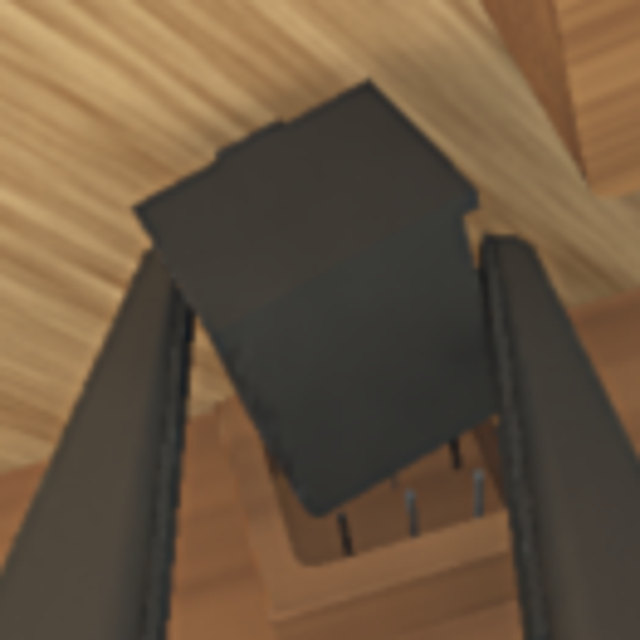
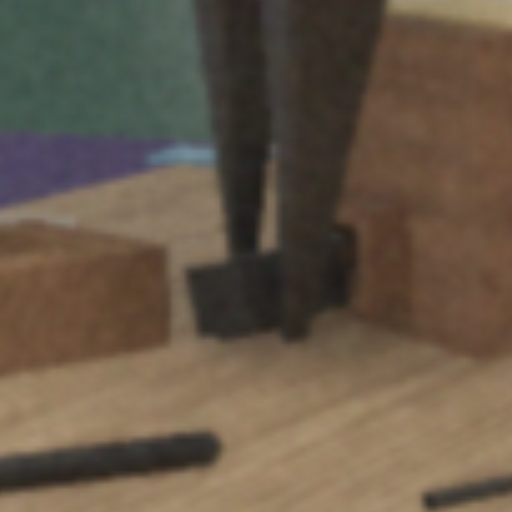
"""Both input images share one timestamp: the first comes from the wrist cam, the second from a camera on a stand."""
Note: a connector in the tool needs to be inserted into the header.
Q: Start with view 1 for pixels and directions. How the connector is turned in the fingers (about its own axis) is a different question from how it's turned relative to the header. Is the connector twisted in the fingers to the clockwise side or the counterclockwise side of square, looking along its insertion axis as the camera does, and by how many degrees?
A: the counterclockwise side, 27 degrees

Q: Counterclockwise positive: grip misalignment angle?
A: +27°

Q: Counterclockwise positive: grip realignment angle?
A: -27°

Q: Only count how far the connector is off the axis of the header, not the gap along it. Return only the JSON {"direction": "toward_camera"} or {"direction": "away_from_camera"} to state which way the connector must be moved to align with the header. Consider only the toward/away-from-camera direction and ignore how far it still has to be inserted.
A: {"direction": "toward_camera"}

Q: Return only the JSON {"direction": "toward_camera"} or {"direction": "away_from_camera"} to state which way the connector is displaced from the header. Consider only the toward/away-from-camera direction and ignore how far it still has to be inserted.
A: {"direction": "away_from_camera"}

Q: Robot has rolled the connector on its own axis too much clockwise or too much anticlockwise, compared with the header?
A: anticlockwise

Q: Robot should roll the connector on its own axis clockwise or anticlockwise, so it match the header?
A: clockwise

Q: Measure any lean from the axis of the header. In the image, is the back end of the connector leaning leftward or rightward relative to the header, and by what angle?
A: Leftward, 8°

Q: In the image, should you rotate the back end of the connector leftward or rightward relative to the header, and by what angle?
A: Rightward, 8°

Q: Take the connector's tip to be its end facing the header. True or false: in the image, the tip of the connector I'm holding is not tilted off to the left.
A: True

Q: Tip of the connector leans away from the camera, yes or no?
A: No

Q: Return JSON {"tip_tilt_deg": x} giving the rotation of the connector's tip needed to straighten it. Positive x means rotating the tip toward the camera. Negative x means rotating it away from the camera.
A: {"tip_tilt_deg": -3}

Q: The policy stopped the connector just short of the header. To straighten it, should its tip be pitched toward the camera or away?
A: Its tip should be pitched away from the camera.
